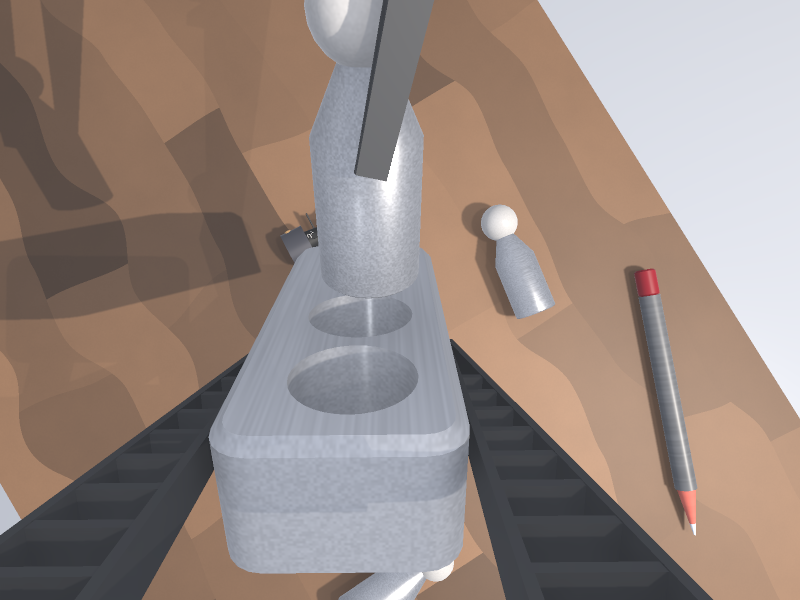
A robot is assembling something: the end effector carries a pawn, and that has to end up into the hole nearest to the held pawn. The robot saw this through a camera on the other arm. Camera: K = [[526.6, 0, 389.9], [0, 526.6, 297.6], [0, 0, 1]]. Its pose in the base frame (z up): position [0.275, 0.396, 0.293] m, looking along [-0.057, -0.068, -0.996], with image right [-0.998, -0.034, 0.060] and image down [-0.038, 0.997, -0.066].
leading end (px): [370, 271]
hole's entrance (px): [360, 313]
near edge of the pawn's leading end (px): [371, 298]
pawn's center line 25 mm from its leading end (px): [367, 165]
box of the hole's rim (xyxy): [308, 294, 412, 337]
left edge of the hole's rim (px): [308, 315]
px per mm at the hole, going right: 4.0
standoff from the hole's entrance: 13.3 mm
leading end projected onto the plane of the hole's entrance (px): [371, 324]
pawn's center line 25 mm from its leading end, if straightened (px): [367, 158]
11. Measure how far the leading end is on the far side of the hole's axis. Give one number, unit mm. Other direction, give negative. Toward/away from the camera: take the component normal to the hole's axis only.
-6.3
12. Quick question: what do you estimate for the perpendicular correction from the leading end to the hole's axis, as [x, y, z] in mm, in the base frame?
[2.6, -2.7, -5.7]
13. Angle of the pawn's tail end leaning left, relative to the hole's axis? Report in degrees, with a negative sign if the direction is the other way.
0
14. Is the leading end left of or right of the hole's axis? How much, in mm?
2.5 mm right
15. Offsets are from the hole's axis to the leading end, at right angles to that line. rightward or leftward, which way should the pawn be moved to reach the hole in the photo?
leftward
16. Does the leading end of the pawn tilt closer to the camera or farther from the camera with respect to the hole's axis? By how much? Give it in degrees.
13° farther
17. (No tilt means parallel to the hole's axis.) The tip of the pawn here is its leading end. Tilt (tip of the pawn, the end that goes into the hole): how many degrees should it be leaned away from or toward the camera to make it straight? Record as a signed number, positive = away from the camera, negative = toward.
-13°
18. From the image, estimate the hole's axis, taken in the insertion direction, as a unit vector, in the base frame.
[-0.07, 0.89, -0.45]
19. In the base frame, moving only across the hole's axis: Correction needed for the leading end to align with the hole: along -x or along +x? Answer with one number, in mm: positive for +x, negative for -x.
2.6
